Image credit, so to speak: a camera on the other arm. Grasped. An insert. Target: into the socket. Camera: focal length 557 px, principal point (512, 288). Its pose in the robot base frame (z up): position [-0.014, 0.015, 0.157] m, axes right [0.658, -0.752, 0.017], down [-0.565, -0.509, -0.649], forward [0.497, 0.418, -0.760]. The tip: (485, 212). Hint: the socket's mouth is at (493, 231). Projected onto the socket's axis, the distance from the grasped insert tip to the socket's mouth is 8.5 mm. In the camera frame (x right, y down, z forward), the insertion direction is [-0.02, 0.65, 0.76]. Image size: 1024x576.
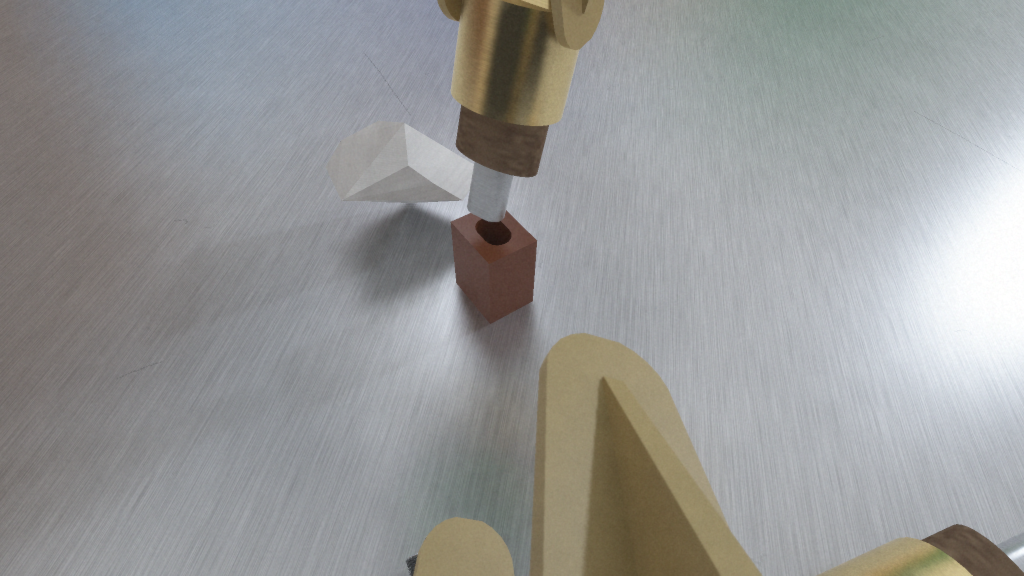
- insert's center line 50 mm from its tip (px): (517, 47)
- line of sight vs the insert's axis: 60°
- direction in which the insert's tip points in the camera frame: [-0.19, 0.78, 0.60]
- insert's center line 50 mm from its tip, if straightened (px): (481, 59)
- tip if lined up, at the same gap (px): (493, 211)
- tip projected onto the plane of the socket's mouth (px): (486, 232)
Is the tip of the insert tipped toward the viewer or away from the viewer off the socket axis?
toward
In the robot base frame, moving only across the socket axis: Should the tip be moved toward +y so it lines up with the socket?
no
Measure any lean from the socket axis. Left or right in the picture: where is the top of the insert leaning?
Right
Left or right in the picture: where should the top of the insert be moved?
Left
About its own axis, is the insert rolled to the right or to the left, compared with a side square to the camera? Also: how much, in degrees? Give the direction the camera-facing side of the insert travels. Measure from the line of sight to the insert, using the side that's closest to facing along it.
left, 28°
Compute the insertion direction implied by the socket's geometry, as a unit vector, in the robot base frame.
[0.00, 0.00, -1.00]
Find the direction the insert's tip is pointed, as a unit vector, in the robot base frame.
[-0.27, 0.00, -0.96]
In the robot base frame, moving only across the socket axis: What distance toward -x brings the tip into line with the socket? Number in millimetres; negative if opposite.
-2.1
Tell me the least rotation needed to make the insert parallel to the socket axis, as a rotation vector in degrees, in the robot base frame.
[0, -16, 0]
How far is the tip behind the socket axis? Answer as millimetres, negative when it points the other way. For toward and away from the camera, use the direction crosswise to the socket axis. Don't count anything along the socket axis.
-0.6
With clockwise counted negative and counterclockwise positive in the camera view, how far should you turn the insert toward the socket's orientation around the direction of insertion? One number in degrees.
-23°
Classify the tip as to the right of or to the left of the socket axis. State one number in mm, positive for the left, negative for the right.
2.4
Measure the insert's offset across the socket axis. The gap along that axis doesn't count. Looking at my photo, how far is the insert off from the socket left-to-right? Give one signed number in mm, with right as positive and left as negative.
-2.4 mm
